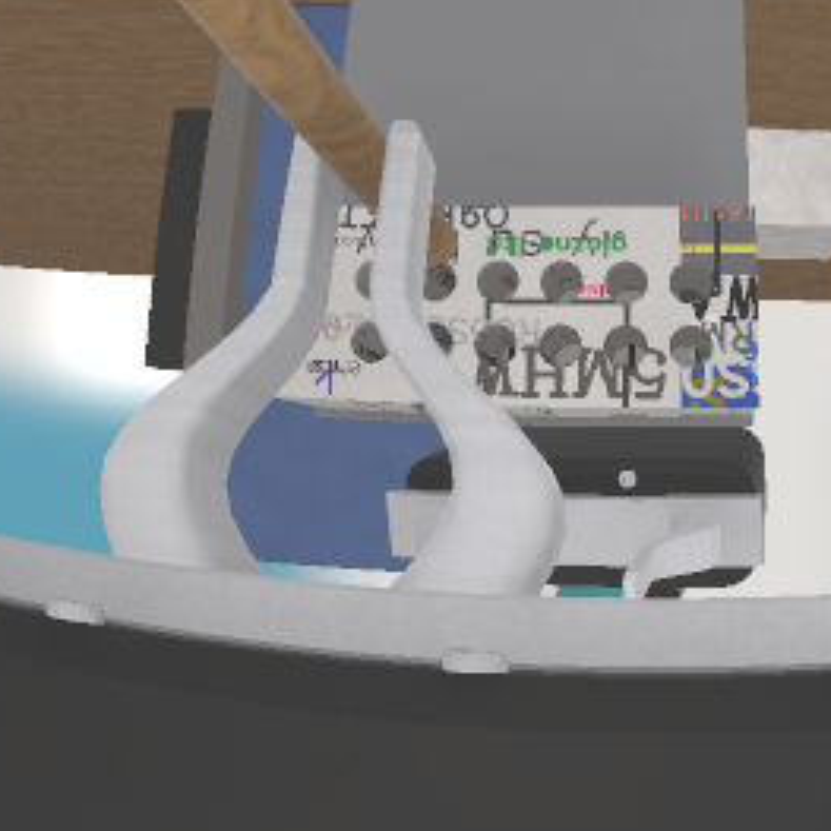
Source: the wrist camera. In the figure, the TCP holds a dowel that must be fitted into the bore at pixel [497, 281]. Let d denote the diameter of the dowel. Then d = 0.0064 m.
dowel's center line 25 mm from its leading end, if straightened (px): [386, 194]
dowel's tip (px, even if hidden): [436, 245]
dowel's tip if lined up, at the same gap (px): [466, 245]
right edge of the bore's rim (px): [519, 281]
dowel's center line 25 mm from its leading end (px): [384, 184]
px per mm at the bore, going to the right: 6.2
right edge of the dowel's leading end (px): [453, 245]
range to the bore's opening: 15.8 cm
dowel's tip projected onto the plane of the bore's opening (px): [471, 281]
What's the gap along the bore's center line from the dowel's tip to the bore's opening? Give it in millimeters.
Hard to tell from nearly end-on: roughly 13 to 30 mm. A side view would help.
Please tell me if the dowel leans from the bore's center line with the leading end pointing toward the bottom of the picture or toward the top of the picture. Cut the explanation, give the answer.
down
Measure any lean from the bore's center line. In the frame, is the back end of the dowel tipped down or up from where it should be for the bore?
up
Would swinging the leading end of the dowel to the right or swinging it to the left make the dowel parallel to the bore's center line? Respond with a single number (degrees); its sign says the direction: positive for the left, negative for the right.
+0.8
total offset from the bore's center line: 4.2 mm
